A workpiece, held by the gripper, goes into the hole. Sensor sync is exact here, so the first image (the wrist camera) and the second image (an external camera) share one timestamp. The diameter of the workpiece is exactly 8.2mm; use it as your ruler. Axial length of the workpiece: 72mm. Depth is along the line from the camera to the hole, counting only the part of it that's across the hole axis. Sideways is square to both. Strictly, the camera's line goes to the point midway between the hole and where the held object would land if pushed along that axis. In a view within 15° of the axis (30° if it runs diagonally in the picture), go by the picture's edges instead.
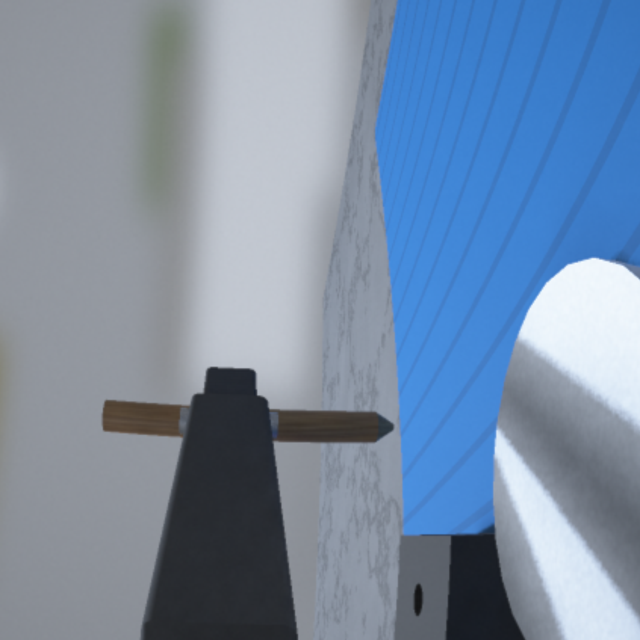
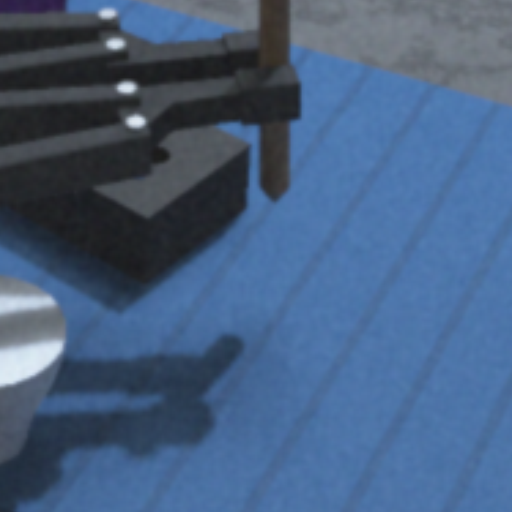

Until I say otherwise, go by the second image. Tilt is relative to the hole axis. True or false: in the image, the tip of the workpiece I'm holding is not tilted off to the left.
True

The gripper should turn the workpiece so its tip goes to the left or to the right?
So the tip goes to the left.

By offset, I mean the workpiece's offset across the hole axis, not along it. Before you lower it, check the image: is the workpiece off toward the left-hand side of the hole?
No

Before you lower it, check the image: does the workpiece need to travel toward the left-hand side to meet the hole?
Yes

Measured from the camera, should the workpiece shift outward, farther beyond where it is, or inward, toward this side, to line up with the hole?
Outward
